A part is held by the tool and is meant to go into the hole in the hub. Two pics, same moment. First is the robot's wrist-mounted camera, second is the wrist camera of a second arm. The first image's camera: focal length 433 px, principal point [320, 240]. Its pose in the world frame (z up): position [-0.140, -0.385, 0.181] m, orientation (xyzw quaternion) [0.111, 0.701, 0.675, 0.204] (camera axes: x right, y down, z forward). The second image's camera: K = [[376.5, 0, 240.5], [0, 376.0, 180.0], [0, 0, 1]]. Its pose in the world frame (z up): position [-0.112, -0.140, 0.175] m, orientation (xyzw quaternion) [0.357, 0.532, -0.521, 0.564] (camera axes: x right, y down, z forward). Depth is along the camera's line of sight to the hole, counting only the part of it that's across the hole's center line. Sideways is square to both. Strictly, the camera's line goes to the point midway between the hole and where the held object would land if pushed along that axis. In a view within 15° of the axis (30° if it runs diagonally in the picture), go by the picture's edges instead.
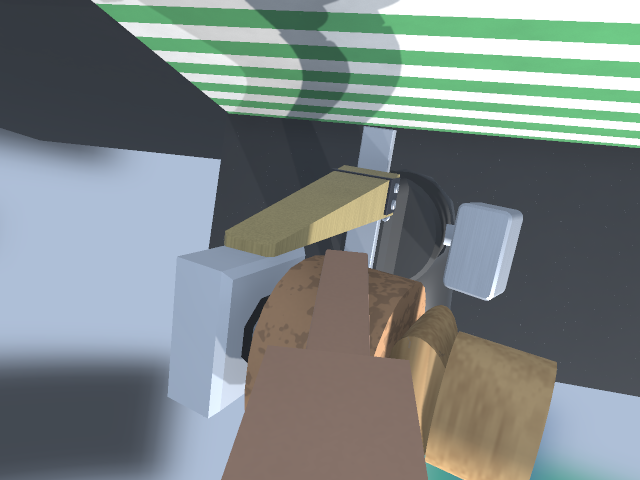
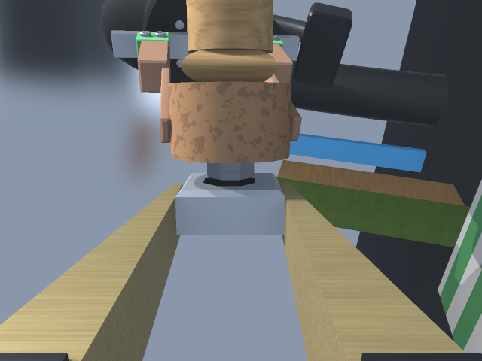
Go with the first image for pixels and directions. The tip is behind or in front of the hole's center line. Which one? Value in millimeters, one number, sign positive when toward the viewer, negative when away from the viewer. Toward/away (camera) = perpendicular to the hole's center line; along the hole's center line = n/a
+1
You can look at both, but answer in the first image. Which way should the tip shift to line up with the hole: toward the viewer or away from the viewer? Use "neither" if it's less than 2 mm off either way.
neither
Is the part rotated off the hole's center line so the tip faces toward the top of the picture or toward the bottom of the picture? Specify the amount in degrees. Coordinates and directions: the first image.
0°
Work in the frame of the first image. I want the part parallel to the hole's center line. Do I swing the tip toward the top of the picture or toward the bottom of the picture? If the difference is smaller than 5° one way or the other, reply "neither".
neither
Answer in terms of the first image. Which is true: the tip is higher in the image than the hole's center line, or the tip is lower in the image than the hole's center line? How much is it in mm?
0 mm
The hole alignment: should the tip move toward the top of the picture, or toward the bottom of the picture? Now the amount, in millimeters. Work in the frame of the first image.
0 mm
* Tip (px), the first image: [271, 329]
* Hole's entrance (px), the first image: [265, 329]
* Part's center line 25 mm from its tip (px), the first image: [354, 362]
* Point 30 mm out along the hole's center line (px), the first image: [366, 368]
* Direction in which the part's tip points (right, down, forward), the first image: [-0.87, -0.23, 0.44]
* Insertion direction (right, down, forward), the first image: [-0.87, -0.23, 0.43]
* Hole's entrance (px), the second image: [229, 180]
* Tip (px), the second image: [230, 175]
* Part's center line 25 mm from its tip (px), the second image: [230, 112]
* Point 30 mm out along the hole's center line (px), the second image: [228, 103]
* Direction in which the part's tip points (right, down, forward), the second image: [0.00, 0.98, 0.20]
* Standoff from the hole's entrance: 2 mm
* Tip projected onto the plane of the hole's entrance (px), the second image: [230, 180]
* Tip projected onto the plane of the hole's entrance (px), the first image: [265, 327]
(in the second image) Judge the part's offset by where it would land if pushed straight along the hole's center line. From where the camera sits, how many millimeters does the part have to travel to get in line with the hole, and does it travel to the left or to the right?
1 mm, to the left
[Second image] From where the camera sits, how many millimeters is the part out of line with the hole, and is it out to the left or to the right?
1 mm, to the right
